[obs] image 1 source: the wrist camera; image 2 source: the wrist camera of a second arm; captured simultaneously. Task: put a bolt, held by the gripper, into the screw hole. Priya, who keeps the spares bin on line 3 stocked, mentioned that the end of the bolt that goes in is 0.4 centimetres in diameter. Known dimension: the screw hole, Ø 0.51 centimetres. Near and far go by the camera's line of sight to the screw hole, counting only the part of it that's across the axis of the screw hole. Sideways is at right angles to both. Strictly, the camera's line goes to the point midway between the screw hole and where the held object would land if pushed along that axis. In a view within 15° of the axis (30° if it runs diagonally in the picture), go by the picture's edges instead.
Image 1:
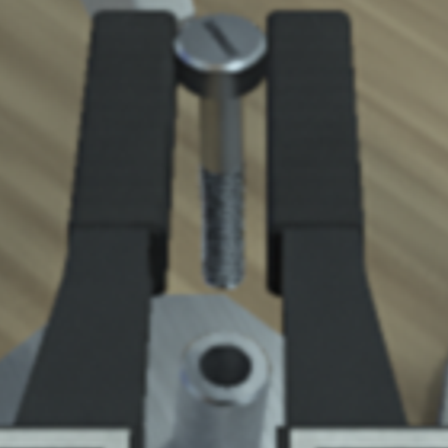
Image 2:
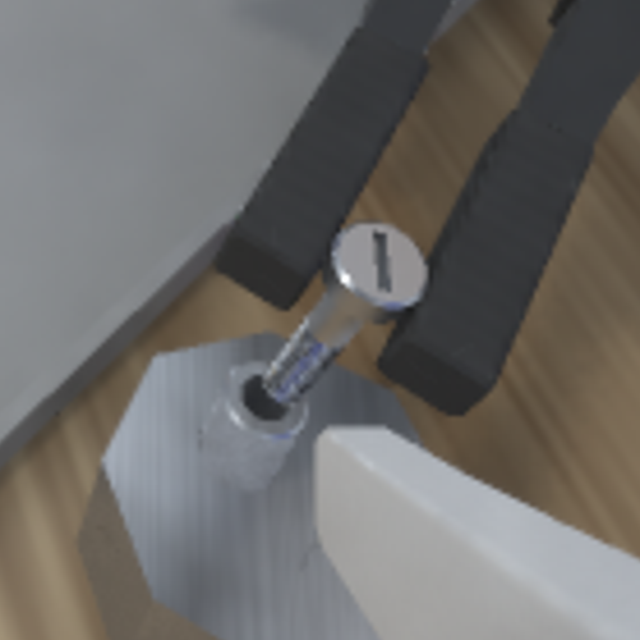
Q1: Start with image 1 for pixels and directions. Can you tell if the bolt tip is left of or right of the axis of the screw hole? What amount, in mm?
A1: left, 1.2 mm
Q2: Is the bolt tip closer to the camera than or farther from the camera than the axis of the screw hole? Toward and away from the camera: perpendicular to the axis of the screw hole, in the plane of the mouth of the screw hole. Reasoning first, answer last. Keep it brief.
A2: Image 1: tip at (223, 275), screw hole at (225, 365)
Image 2: tip at (283, 384), screw hole at (266, 398)
Let g be the gap along the axis, d the offset away from image 1's camera, and s the offset to the right in image 1
s ≈ -1.2 mm
In image 1 it looks 7.9 mm out along the axis: 0.61 g + 0.79 d = 7.9
In image 2 it looks 2.0 mm out along the axis: 0.51 g - 0.85 d + 0.09 s = 2.0
Solving: g = 9.1 mm, d = 3.0 mm
Answer: farther
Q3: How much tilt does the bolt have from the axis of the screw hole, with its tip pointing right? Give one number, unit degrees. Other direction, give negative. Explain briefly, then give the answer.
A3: Tip at (223, 275)
20 mm back along its center line: (221, 106)
If it were straight, that would be at (241, 120)
The difference has a component of 21.4 px left
At about 11.79 px/mm, that's 21.4 / 11.79 = 1.8 mm
Its back end leans asin(1.8 / 20) = 5° that way, so its tip points right
Answer: 5
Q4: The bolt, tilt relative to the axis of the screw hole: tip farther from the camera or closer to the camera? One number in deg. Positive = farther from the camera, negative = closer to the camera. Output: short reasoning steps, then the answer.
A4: If it were straight, the bolt would be seen about 40° from end-on
It's seen about 45° from end-on
Its back end leans 45 - 40 = 5° farther from the camera, so its tip points closer to the camera
Answer: -5
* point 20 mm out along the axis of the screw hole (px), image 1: (243, 220)
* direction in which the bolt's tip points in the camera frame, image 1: [0.00, 0.83, 0.56]
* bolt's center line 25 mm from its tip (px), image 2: (372, 274)
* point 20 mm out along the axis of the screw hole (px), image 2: (316, 298)
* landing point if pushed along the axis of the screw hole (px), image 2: (262, 426)
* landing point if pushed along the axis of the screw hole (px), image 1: (216, 338)
